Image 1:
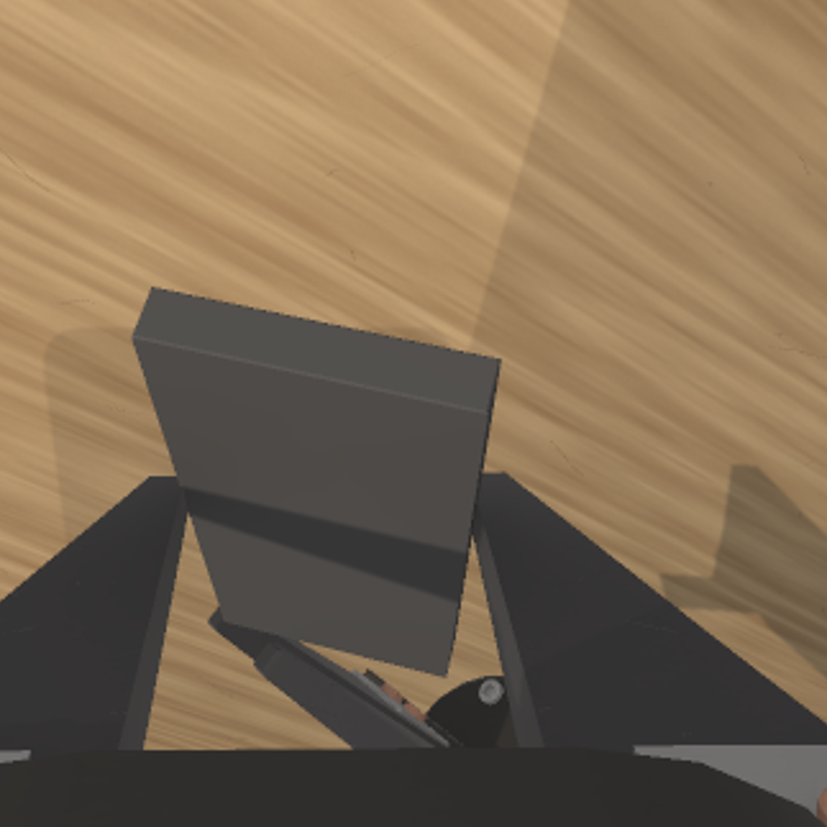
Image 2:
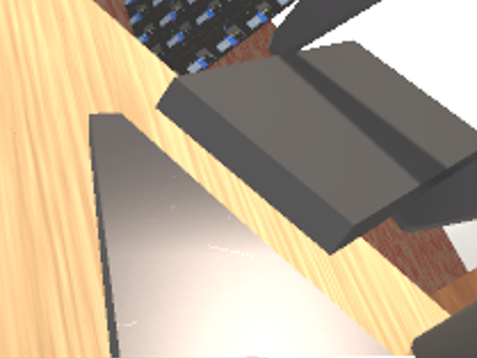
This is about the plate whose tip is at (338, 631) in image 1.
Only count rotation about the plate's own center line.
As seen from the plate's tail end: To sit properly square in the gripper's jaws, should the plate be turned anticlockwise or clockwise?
Anticlockwise
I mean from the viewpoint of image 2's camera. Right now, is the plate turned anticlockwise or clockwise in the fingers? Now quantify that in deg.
16° anticlockwise
